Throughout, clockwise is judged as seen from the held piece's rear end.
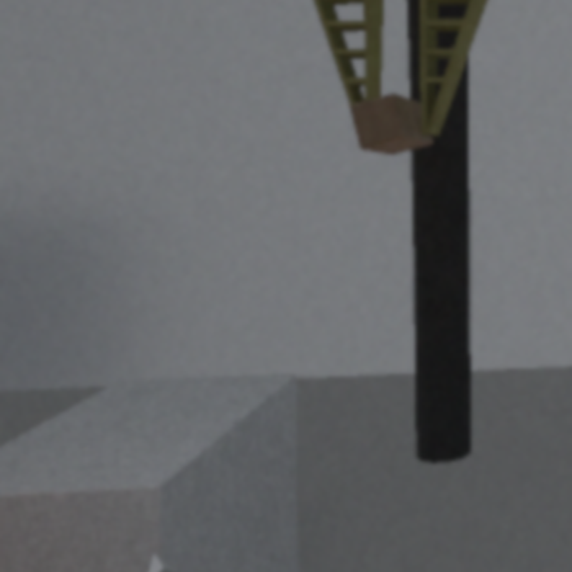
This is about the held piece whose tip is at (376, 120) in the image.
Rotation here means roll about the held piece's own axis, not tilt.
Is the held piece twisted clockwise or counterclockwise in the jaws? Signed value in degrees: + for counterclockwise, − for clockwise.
-16
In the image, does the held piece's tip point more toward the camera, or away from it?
toward
